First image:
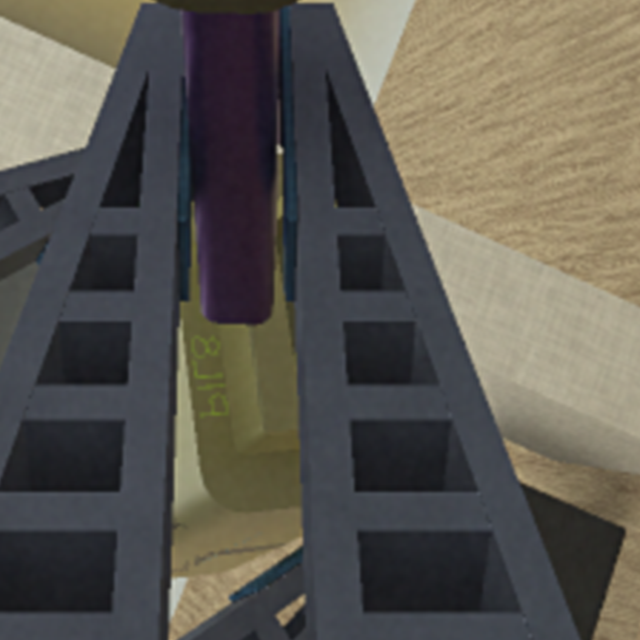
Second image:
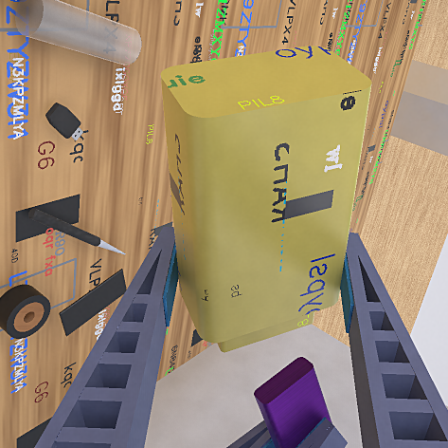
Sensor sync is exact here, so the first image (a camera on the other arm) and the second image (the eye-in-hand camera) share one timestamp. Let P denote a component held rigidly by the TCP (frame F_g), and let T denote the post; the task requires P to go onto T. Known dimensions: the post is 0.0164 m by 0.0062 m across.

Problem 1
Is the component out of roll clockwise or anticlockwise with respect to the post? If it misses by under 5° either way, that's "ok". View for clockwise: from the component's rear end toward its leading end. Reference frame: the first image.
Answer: clockwise

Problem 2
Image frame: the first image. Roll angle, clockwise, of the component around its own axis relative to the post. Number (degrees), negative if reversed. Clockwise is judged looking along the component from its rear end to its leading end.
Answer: +13

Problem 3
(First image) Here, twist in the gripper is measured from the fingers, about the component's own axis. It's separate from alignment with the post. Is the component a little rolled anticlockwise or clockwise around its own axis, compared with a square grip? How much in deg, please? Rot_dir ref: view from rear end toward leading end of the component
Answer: anticlockwise, 25°

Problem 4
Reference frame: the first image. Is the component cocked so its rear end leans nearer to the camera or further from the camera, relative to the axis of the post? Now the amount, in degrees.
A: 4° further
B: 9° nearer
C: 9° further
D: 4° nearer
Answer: C

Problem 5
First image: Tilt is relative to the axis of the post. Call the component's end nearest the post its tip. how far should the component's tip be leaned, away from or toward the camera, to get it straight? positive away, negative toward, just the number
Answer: +9°

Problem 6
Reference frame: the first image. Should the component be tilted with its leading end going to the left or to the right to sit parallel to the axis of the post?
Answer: left

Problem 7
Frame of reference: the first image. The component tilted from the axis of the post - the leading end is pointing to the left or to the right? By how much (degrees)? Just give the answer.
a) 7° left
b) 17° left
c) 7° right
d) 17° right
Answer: d

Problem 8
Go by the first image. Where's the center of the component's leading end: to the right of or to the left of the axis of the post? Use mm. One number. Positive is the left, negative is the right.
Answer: -7.0

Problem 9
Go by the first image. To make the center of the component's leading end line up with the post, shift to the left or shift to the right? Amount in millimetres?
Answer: left, 7.0 mm

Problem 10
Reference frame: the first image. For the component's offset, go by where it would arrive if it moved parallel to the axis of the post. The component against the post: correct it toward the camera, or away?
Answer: toward the camera

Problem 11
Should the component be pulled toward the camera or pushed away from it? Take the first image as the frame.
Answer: pulled
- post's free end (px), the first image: (240,237)
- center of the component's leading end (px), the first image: (317,296)
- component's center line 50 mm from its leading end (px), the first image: (182,408)
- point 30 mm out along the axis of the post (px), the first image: (244,377)
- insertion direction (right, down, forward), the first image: [-0.01, -0.62, -0.78]
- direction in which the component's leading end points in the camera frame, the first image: [0.28, -0.46, -0.84]
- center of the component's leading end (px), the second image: (258,317)
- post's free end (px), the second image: (283,379)
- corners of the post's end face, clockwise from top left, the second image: (251,392), (301,355), (316,366), (265,406)
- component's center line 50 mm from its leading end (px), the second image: (263,146)
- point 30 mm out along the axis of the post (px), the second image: (249,285)
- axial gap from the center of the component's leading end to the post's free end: 15.3 mm
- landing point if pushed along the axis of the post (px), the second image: (274,361)
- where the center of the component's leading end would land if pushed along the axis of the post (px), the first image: (321,219)
